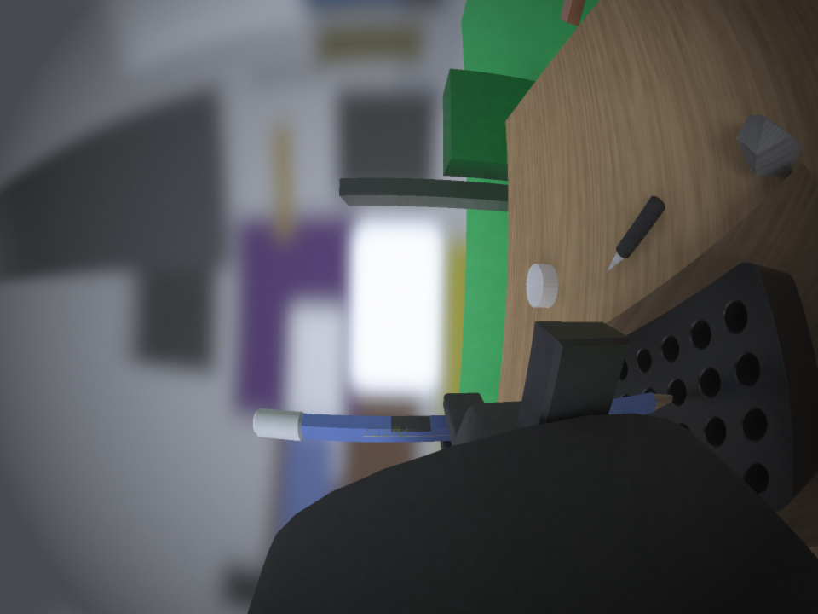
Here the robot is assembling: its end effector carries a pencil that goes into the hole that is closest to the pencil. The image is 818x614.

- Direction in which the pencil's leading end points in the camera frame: [1.00, 0.01, 0.06]
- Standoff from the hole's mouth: 2.6 mm

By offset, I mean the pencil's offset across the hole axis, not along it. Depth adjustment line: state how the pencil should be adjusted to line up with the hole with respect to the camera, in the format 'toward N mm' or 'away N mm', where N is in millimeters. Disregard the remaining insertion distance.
away 2.3 mm

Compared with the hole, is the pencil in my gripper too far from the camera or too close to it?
It's too close to the camera.
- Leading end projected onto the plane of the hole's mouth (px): (680, 395)
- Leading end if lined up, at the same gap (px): (672, 393)
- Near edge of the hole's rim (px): (685, 390)
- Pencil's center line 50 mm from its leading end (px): (578, 415)
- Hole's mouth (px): (676, 392)
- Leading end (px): (677, 396)

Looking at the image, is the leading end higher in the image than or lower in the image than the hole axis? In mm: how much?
Lower, 1.7 mm

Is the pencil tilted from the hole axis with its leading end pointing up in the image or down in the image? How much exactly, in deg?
Up, 1°

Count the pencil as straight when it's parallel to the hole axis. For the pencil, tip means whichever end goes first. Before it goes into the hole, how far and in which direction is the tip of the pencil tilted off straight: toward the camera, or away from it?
2° away from the camera
